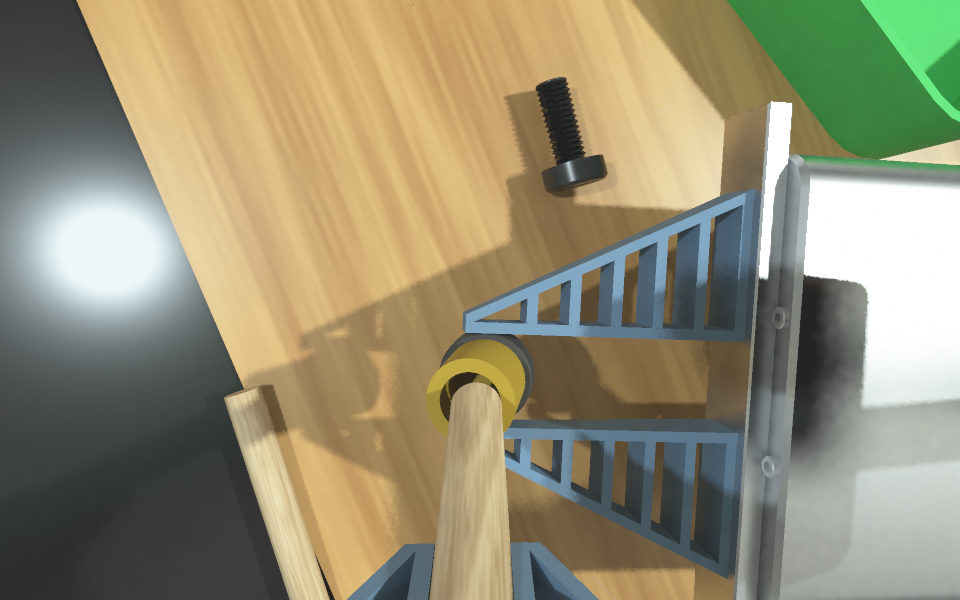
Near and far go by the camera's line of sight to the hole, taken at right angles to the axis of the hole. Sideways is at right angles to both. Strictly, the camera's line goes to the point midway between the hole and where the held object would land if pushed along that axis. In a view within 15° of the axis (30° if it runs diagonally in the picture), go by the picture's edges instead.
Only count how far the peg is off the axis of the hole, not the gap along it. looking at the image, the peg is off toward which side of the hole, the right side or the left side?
the right side
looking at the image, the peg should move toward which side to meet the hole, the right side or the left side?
the left side
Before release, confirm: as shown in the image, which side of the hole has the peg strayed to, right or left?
Right
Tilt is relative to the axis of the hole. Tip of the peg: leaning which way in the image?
Left
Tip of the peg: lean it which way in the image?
Right
